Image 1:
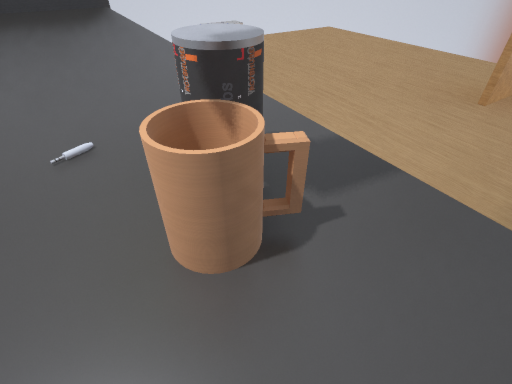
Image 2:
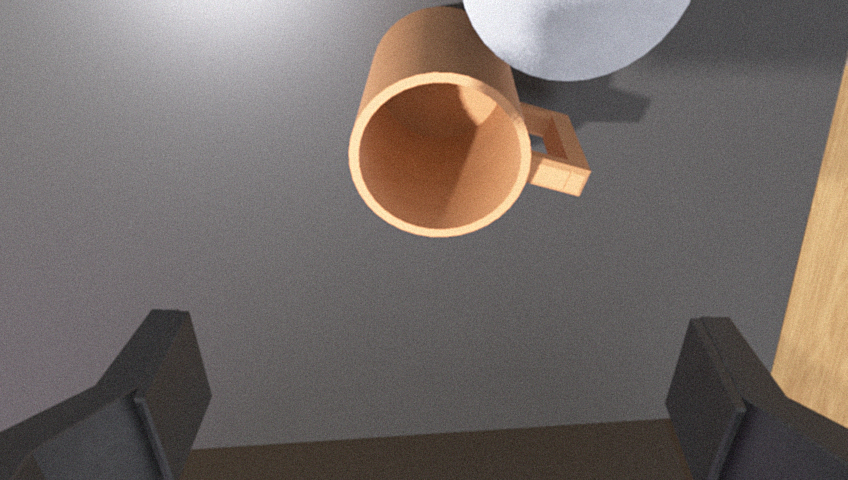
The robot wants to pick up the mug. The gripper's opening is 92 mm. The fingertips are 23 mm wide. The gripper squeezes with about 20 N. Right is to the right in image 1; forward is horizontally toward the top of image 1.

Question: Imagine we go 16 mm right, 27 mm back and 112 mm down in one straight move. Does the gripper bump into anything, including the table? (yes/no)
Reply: no
